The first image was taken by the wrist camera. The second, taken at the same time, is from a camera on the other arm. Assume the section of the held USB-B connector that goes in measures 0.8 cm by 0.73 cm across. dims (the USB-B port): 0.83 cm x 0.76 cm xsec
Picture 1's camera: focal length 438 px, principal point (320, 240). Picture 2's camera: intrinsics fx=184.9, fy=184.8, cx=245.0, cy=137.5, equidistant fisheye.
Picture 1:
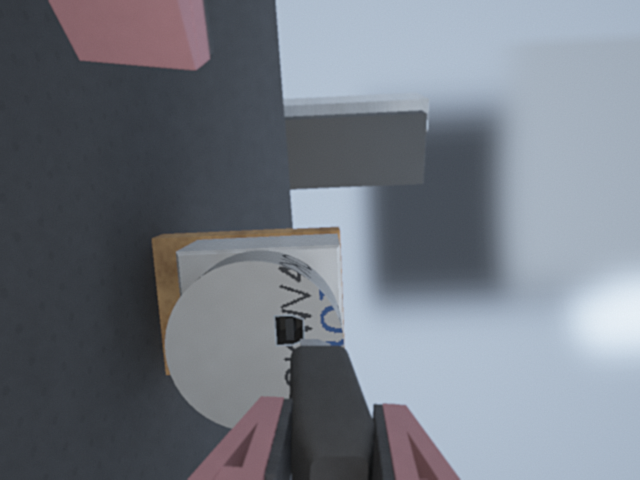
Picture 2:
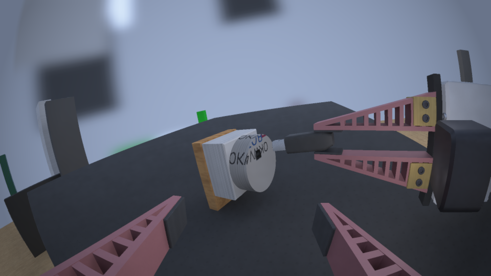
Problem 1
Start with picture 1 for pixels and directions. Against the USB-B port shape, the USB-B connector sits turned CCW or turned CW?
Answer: CW
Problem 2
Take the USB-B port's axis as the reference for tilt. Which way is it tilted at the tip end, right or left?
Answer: left
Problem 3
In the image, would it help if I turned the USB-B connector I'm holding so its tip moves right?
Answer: Yes
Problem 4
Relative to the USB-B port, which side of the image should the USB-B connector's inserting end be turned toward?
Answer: Right
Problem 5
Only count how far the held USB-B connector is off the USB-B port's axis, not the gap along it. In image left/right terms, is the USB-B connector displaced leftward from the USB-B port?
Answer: No
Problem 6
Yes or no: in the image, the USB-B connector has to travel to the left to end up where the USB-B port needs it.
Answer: Yes
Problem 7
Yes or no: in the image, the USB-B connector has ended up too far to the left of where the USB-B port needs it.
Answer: No
